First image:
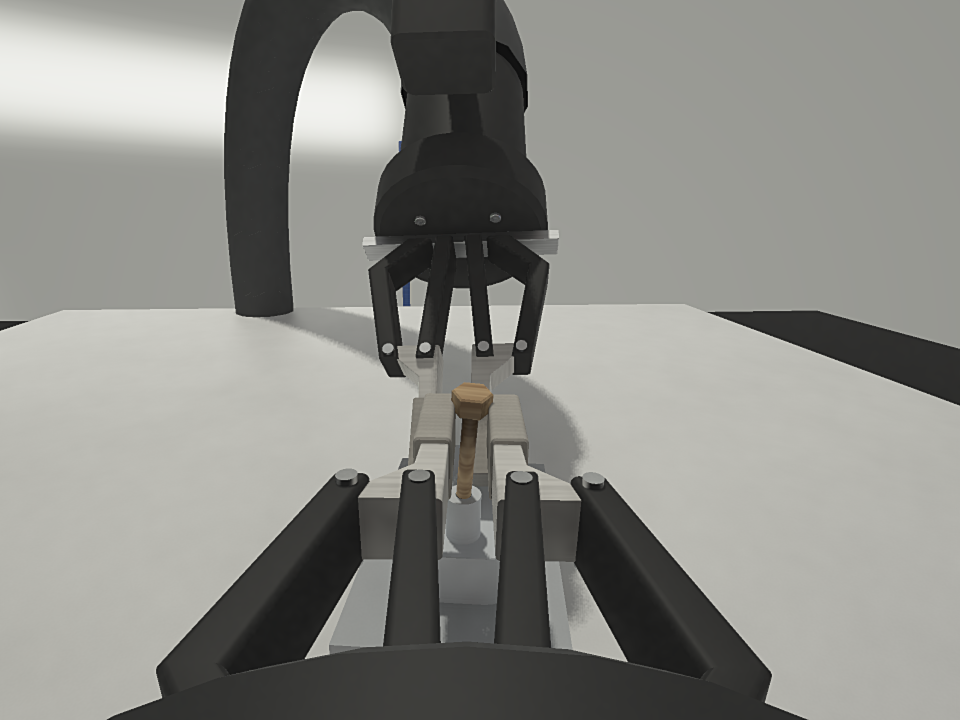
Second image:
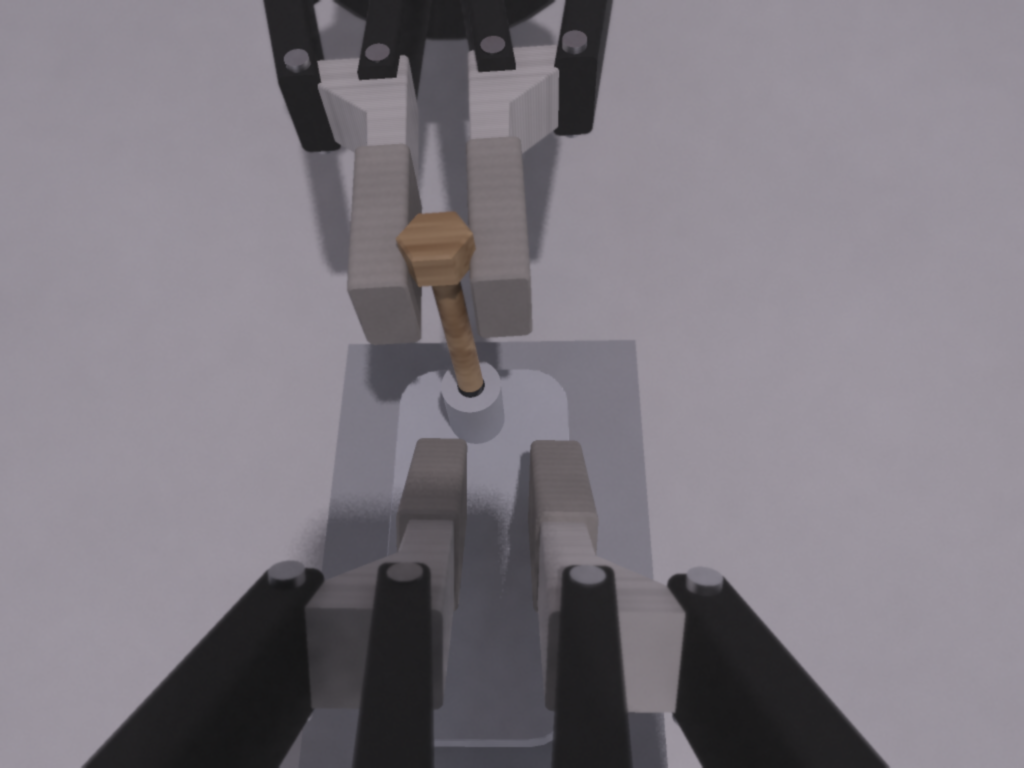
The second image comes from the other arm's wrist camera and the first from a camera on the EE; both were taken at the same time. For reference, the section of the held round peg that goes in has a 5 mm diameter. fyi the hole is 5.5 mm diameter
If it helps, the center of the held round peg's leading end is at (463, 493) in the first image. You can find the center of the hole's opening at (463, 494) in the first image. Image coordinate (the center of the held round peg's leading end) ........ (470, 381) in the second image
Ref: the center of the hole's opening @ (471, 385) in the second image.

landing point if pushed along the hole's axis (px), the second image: (470, 383)

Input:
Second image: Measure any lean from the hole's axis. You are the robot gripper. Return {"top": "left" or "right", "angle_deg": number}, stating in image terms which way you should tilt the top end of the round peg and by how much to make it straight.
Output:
{"top": "right", "angle_deg": 2.2}

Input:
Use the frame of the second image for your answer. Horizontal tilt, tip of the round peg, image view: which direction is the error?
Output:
Right

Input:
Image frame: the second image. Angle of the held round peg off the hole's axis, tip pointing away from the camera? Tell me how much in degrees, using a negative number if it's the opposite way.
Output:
-9.3
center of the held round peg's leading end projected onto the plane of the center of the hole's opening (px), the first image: (463, 495)
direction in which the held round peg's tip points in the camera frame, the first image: [-0.08, 0.89, 0.45]
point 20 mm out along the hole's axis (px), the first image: (464, 439)
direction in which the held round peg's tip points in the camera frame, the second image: [0.11, 0.59, 0.80]
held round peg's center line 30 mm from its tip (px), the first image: (470, 417)
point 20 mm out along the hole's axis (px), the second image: (461, 332)
